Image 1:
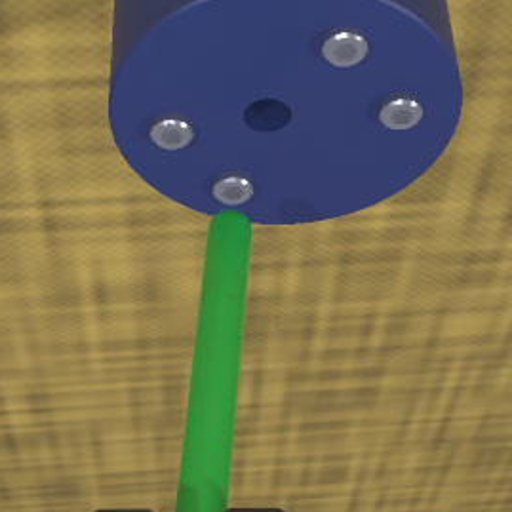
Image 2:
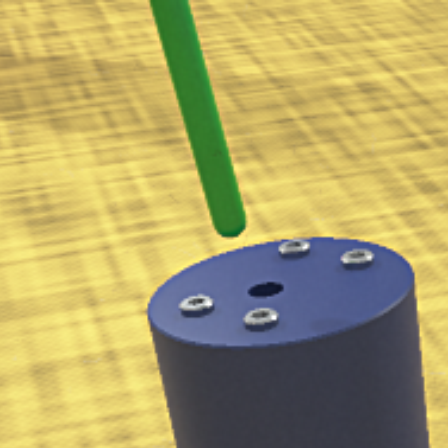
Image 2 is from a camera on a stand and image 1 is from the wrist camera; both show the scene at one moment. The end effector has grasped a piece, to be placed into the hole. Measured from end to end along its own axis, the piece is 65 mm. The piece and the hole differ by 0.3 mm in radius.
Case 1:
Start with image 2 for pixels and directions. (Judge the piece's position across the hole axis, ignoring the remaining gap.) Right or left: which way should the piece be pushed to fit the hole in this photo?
It should be pushed to the right.

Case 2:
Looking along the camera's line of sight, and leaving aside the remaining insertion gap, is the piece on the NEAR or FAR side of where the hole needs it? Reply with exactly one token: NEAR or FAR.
NEAR

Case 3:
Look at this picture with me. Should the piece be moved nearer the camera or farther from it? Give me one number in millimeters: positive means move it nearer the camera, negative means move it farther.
-5.6 mm

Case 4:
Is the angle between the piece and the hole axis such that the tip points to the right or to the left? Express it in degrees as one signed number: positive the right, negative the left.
+6

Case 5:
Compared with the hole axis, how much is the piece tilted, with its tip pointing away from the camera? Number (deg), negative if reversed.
+1
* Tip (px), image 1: [231, 214]
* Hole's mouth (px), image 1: [267, 115]
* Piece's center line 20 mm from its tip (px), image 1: [216, 357]
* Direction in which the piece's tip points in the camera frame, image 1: [0.08, -0.78, 0.62]
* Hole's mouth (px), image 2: [265, 289]
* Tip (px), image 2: [234, 236]
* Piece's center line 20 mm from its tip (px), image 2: [197, 104]
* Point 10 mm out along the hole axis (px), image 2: [256, 229]
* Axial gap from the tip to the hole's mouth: 11.5 mm
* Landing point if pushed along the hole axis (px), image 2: [246, 306]
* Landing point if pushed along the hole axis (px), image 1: [229, 142]

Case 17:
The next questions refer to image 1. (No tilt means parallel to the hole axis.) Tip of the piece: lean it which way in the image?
Left
